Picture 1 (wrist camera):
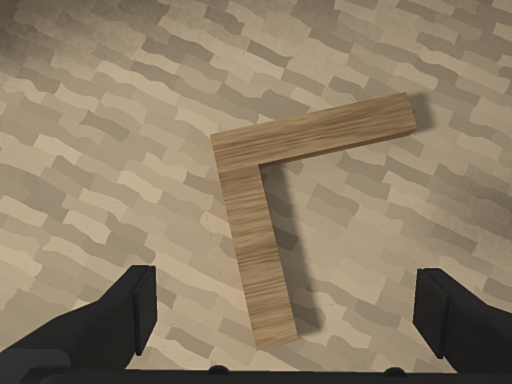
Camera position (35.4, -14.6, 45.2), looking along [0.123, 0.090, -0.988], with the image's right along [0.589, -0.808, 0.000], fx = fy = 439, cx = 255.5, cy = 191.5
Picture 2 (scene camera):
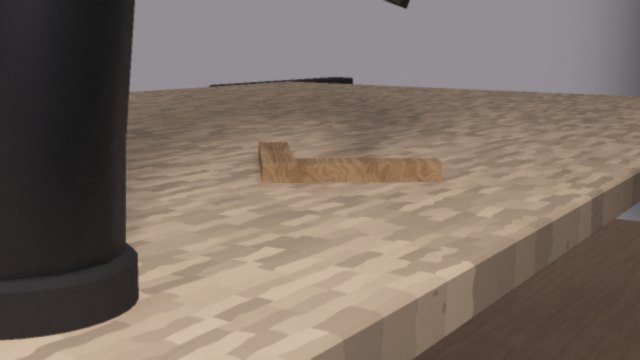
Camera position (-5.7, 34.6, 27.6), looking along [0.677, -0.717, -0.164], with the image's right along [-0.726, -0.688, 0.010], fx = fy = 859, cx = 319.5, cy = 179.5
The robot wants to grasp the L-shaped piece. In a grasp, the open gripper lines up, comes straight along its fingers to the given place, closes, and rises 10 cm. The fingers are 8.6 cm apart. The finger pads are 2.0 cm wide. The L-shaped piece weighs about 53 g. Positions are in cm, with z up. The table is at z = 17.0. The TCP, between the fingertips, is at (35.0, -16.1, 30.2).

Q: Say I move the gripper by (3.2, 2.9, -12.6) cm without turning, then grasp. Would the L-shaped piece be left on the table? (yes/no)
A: no

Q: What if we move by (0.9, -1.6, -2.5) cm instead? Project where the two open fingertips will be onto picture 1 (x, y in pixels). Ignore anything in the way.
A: (217, 292) and (438, 295)

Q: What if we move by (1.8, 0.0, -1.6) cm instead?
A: (195, 251) and (425, 253)

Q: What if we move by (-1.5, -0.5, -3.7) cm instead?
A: (164, 325) and (373, 327)

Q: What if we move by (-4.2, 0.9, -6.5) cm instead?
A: (118, 344) and (300, 346)

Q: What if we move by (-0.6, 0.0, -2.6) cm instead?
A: (162, 300) and (383, 302)
